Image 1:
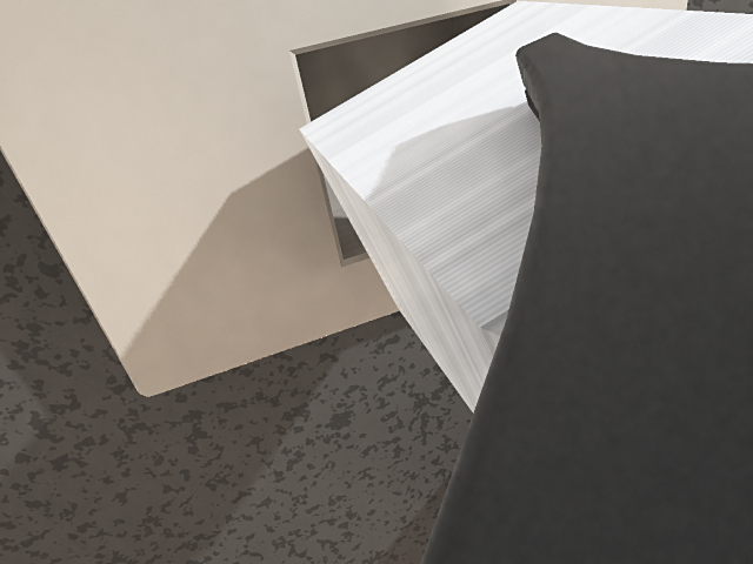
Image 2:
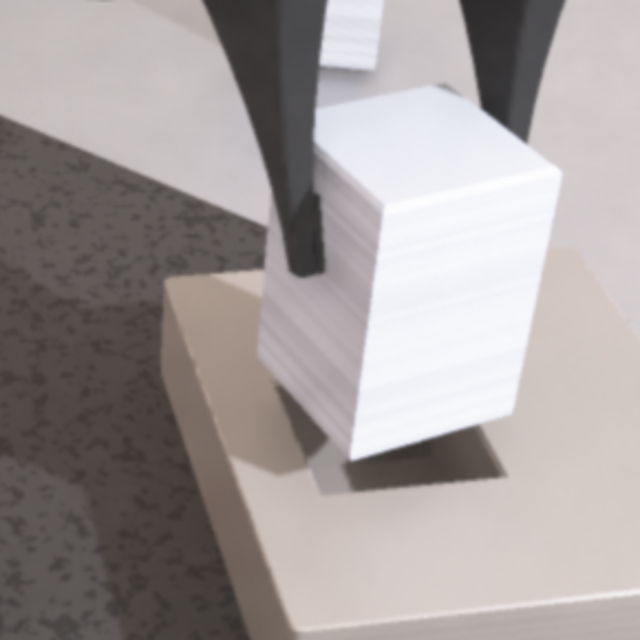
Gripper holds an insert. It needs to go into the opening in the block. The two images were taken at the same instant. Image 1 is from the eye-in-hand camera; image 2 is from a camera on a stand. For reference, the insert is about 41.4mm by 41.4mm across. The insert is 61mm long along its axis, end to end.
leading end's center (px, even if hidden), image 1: [448, 169]
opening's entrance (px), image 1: [422, 141]
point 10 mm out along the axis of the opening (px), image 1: [443, 155]
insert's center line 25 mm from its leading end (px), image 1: [523, 219]
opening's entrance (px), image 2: [386, 427]
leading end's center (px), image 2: [381, 388]
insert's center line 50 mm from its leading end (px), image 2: [410, 191]
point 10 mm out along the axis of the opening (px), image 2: [391, 391]
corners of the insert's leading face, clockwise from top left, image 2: [263, 362], [408, 324], [503, 416], [351, 460]
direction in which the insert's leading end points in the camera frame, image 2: [-0.04, 0.75, 0.66]
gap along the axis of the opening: 11.1 mm
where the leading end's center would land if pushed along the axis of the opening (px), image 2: [375, 428]
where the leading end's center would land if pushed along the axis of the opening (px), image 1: [424, 153]
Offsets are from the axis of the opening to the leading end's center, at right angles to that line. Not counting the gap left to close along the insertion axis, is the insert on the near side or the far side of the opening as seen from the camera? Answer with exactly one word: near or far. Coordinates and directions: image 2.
near
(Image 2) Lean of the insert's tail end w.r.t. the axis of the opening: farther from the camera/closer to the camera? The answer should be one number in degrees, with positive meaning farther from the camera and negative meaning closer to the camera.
0
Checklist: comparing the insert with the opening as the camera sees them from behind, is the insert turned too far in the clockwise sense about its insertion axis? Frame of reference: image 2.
No
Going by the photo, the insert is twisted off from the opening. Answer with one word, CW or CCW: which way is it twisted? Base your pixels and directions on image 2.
CCW
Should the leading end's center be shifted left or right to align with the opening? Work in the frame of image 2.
right
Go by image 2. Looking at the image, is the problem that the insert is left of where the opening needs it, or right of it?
It's left of it.
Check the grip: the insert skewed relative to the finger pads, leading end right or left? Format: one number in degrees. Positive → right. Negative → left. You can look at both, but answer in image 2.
1
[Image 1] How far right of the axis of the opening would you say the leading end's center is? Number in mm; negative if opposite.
0.6
